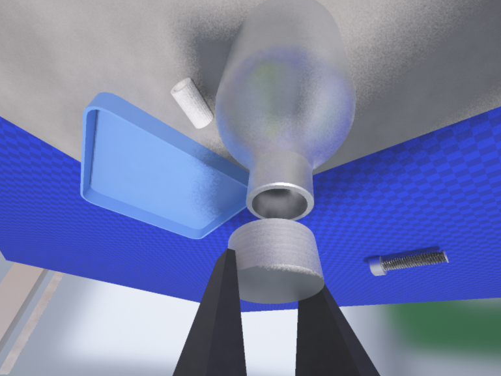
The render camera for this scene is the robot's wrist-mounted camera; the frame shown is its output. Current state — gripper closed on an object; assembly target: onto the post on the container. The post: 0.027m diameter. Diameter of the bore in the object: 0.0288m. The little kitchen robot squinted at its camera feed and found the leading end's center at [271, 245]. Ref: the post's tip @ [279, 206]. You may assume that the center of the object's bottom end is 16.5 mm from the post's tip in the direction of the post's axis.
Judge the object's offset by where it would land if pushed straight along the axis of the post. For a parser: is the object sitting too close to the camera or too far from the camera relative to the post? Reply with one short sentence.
It is too far from the camera.

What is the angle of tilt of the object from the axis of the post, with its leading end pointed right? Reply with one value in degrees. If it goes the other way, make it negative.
-6

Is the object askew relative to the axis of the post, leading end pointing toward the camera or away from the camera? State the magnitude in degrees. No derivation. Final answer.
Away, 8 degrees

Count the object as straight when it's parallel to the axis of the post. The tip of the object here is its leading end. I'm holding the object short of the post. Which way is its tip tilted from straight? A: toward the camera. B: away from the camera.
B
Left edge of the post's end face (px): [247, 205]
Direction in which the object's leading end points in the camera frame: [0.01, -0.77, 0.64]
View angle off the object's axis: 57 degrees
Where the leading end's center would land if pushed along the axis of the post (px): [272, 208]
